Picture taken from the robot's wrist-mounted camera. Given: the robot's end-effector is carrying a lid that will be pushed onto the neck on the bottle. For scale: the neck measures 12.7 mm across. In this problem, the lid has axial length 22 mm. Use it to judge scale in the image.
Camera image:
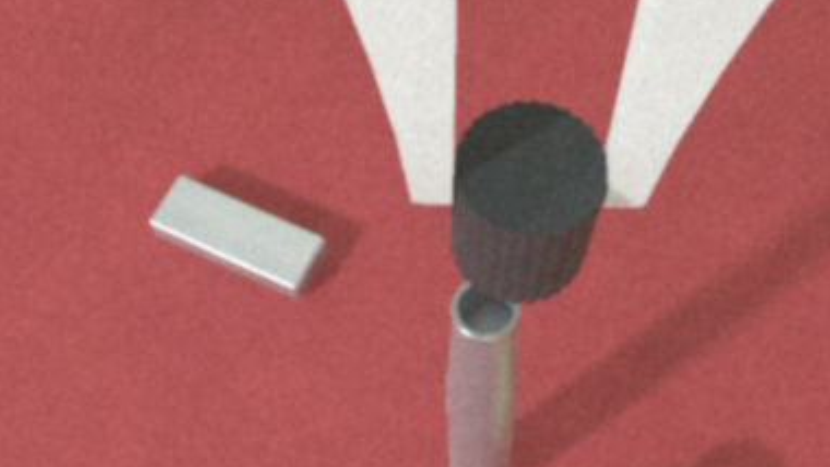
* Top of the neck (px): (485, 307)
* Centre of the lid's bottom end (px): (518, 240)
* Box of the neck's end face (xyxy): [451, 276, 520, 339]
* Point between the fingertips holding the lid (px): (527, 189)
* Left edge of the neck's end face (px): (451, 305)
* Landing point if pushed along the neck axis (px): (507, 349)
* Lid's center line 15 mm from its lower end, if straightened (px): (523, 189)
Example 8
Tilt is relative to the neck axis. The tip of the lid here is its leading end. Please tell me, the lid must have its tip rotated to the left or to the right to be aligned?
To the right.
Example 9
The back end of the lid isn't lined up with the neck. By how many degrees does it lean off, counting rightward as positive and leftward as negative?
+2°
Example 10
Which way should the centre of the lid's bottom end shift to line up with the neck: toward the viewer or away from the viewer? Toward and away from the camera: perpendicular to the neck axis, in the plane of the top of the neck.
Away
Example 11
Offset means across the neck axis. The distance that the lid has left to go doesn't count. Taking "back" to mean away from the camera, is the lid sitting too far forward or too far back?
too far forward
